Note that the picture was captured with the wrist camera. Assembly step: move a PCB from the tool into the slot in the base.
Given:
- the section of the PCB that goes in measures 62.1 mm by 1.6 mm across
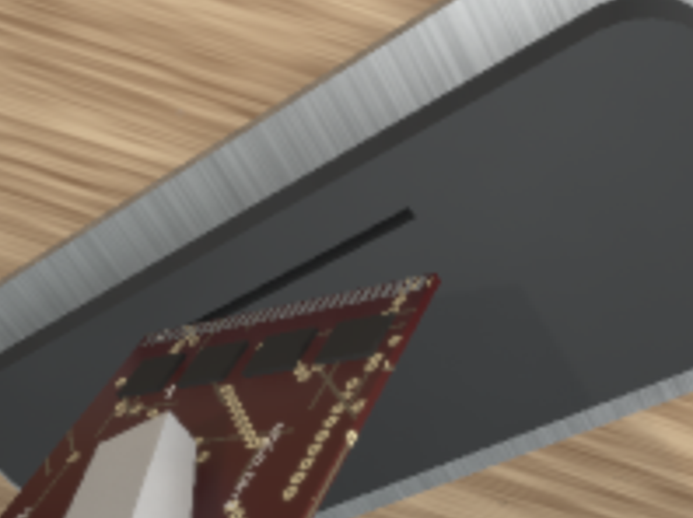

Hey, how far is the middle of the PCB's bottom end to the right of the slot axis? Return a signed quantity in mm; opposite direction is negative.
3.3
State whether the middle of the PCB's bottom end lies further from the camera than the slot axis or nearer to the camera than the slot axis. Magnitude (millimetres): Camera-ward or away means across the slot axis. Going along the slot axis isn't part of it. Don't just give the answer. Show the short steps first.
Leading end at (279, 309), slot at (265, 290)
Gap along the axis ≈ 10.1 mm
Pushed straight in, it lands at (291, 273)
Its miss has a component of 23.6 px nearer to the camera
Scale that way ≈ 4.46 px/mm
Offset = 23.6 / 4.46 = 5.3 mm
Answer: nearer, 5.3 mm
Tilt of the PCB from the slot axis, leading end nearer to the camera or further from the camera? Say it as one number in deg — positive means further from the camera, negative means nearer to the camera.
-6
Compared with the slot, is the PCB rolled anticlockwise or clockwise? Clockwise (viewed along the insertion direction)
clockwise
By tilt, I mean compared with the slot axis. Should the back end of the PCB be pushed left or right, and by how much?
Right, 12°
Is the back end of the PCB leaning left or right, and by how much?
Left, 12°
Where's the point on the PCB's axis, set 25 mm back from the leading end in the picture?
(208, 412)
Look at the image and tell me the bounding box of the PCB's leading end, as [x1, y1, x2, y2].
[151, 273, 435, 339]
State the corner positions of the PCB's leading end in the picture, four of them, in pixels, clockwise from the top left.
(151, 332), (430, 273), (435, 281), (155, 339)
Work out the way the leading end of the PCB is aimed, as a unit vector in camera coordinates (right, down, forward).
[0.42, -0.58, 0.70]
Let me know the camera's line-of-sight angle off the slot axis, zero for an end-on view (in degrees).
40 deg
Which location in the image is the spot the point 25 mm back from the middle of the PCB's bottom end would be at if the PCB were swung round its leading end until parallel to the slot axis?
(244, 414)
